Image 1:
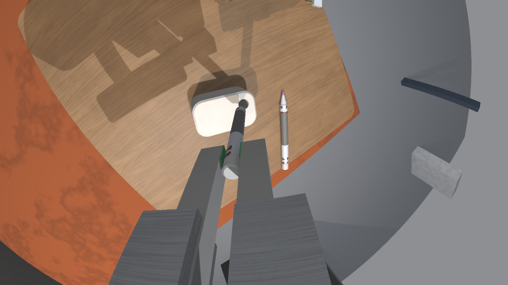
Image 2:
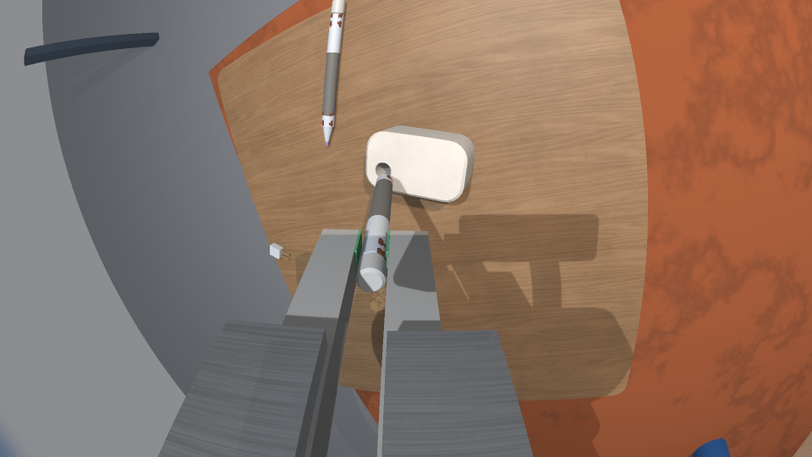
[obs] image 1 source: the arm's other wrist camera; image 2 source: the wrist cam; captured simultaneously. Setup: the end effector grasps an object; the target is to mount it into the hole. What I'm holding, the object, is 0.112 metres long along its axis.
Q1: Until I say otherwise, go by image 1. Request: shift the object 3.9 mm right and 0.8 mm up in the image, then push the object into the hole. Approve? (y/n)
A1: No. Swing the object's back end 19.8° right and 2.0° up in the image, pivoting on its leading end. Then make that move, and guide it straight in.
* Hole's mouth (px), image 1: (243, 104)
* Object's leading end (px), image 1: (241, 106)
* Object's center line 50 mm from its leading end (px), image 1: (238, 125)
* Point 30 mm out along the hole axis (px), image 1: (254, 112)
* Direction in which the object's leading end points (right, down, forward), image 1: [-0.01, -0.45, 0.89]
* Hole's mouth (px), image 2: (382, 171)
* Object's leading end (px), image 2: (386, 173)
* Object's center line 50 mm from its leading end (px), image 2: (381, 205)
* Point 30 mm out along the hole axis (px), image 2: (361, 184)
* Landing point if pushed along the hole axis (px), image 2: (388, 171)
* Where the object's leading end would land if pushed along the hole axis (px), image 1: (240, 105)
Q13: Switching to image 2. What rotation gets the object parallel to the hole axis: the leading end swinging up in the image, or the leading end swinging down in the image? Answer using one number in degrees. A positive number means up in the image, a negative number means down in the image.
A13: -2.2
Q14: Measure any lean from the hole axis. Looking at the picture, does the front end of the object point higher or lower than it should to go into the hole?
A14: higher
